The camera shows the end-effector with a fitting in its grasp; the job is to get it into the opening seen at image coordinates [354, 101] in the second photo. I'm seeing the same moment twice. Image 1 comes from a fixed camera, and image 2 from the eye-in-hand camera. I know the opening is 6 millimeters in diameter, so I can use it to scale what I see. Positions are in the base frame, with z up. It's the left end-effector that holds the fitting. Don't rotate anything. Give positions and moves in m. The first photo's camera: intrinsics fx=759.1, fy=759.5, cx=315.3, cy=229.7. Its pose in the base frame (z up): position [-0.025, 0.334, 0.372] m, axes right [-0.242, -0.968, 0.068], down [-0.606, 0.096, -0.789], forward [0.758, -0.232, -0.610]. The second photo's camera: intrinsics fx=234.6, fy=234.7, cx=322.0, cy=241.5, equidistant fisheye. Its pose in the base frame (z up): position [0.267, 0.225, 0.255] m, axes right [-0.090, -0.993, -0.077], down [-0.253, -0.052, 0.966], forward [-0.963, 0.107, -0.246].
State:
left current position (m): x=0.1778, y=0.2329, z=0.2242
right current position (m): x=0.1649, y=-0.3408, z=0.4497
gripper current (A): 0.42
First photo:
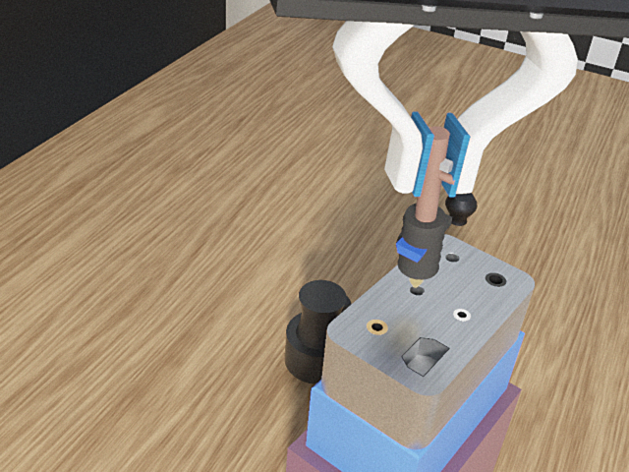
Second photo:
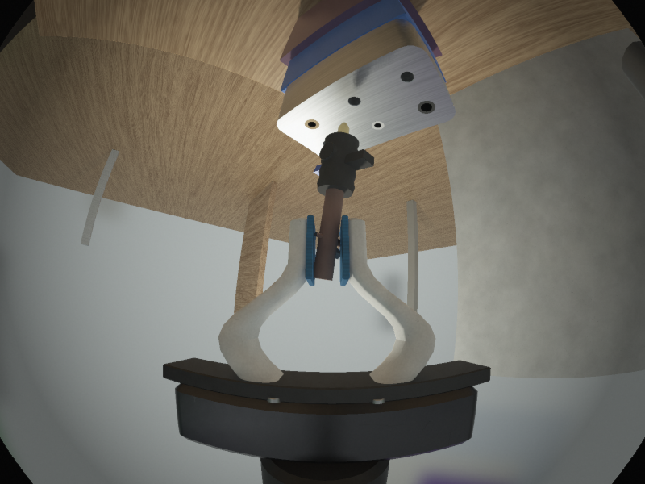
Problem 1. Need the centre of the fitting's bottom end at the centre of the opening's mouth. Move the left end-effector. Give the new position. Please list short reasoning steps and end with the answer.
Now at x=0.1778, y=0.2329, z=0.2242
Move by x=0.0069, y=-0.0047, z=-0.0094
x: 0.1778 + 0.0069 = 0.1847
y: 0.2329 - 0.0047 = 0.2282
z: 0.2242 - 0.0094 = 0.2148
Answer: x=0.1847, y=0.2282, z=0.2148

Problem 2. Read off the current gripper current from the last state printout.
0.42 A

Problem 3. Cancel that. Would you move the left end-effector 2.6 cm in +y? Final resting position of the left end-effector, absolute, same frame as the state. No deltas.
x=0.1778, y=0.2589, z=0.2242
